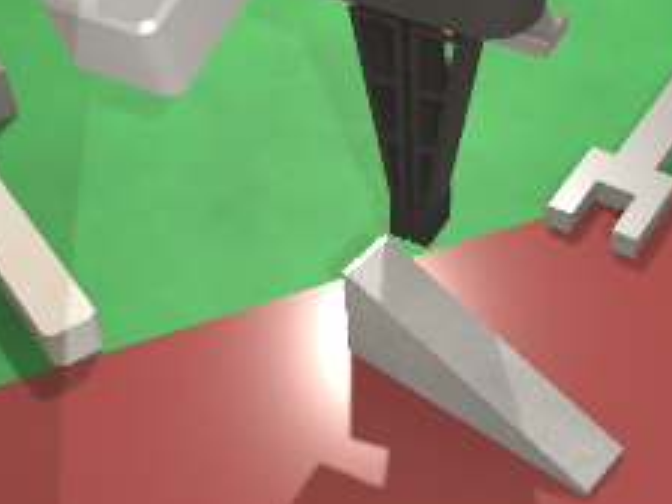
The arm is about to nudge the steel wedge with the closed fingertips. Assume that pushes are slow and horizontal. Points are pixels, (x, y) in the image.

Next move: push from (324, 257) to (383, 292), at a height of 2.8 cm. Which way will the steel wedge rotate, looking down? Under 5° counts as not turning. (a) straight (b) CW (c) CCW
a

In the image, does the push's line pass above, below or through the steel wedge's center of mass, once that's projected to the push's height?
Through it

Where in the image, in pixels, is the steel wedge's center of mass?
(447, 354)

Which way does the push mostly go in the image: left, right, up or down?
right
